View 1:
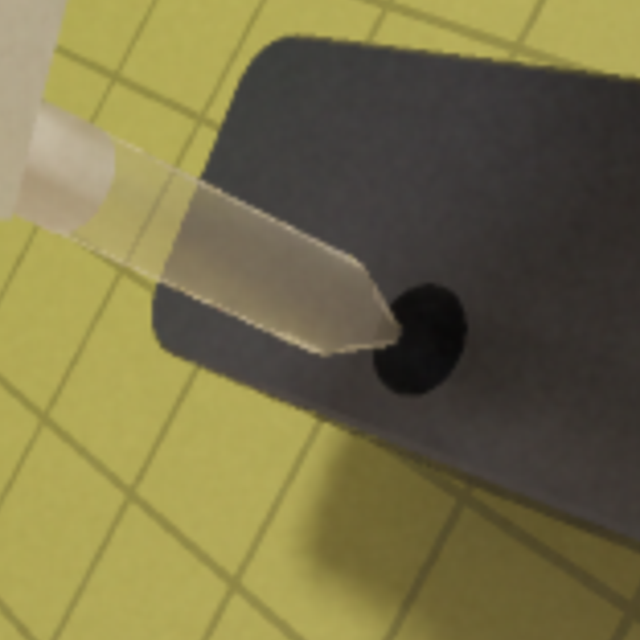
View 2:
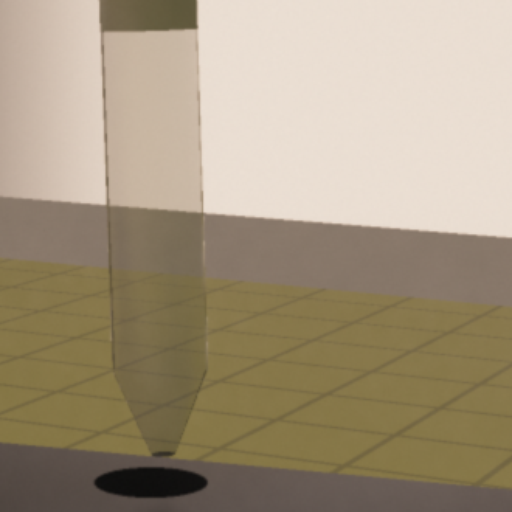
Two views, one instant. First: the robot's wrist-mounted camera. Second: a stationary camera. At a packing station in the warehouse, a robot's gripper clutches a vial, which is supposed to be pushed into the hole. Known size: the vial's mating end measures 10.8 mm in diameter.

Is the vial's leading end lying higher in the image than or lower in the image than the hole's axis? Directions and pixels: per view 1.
Lower
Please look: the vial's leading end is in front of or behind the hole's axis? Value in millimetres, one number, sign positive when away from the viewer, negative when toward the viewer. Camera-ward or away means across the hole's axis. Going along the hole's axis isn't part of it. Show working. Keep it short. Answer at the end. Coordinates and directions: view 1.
View 1: tip at (389, 333), hole at (418, 339)
View 2: tip at (163, 454), hole at (150, 482)
Let g be the gap along the axis, d the offset away from view 1's camera, and s the offset downward in view 1
s ≈ 0.8 mm
In view 1 it looks 3.0 mm out along the axis: 0.69 g + 0.72 d = 3.0
In view 2 it looks 3.1 mm out along the axis: 0.96 g - 0.11 d + 0.24 s = 3.1
Solving: g = 3.2 mm, d = 1.1 mm
Answer: 1.1
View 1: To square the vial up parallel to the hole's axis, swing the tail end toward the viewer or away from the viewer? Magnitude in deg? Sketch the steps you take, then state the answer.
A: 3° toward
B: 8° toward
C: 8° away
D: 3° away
Tip at (389, 333)
50 mm back along its center line: (60, 172)
If it were straight, that would be at (47, 166)
The difference has a component of 13.4 px toward the viewer
At about 5.82 px/mm, that's 13.4 / 5.82 = 2.3 mm
Its tail end leans asin(2.3 / 50) = 3° that way, so its tip points away from the viewer
Answer: D
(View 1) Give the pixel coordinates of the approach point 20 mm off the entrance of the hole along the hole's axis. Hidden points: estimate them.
(294, 278)
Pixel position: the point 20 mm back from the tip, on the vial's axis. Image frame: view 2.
(157, 279)
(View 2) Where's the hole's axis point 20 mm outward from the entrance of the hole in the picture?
(152, 308)
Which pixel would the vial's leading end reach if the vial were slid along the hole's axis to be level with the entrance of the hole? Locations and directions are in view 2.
(162, 481)
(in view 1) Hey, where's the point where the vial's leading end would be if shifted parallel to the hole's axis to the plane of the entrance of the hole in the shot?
(408, 342)
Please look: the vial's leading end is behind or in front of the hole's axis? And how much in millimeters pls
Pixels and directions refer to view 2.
0.2 mm behind
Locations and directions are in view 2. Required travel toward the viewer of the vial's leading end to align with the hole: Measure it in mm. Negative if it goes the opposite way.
0.2
